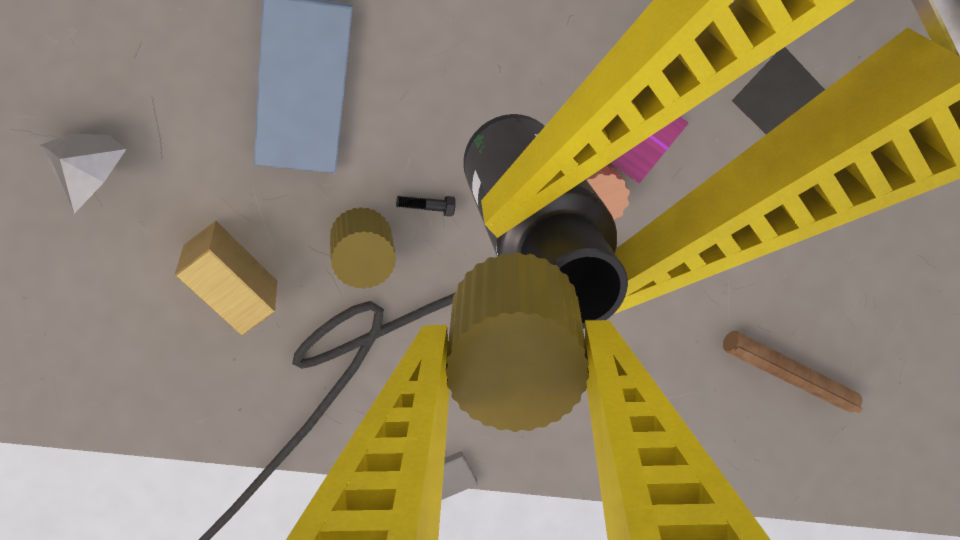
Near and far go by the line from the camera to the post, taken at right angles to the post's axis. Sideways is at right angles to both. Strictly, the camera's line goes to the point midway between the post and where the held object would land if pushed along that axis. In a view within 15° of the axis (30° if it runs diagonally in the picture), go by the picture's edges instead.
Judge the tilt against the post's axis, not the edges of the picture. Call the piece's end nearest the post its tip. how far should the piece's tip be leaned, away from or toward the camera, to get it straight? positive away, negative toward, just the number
-4.6°
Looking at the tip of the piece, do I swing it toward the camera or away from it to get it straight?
Toward
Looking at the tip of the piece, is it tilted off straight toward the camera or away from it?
Away
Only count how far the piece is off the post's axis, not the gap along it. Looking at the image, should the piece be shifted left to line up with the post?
No
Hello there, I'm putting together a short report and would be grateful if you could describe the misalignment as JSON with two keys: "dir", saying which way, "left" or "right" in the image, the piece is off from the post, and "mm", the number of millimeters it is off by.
{"dir": "left", "mm": 14.1}
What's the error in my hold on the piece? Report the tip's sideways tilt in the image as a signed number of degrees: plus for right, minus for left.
9.4°
